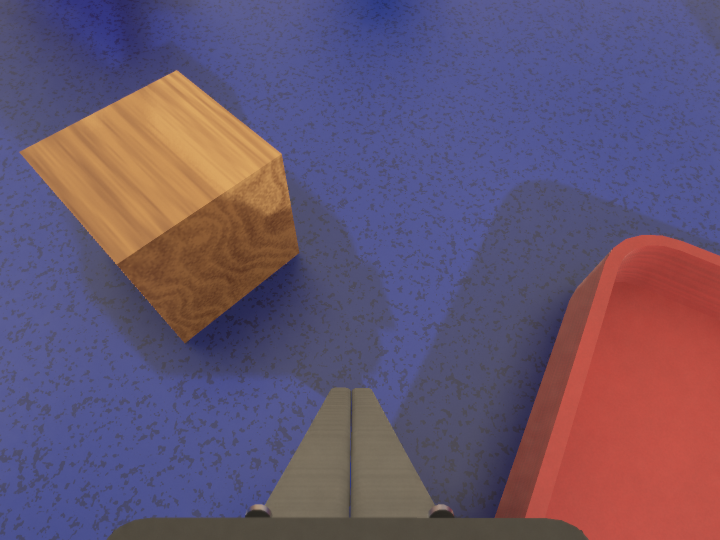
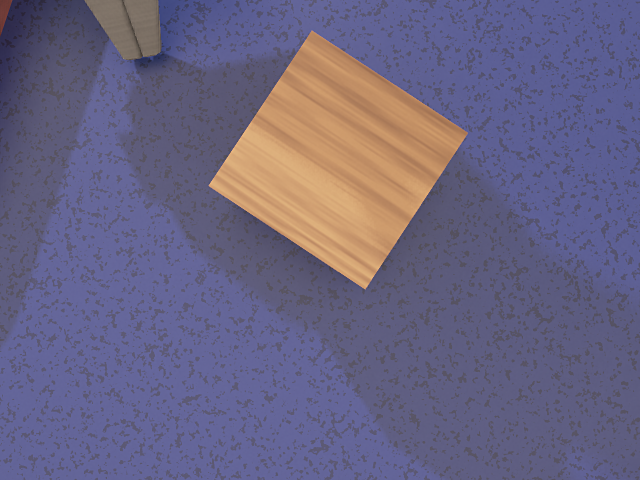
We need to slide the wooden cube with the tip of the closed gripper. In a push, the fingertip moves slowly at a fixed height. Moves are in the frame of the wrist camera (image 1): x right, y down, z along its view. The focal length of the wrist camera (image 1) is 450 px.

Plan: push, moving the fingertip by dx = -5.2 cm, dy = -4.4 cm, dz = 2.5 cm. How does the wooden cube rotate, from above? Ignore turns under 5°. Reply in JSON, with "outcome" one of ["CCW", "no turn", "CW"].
{"outcome": "no turn"}

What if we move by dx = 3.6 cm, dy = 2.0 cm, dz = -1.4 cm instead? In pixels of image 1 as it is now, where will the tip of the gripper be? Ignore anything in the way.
[466, 476]
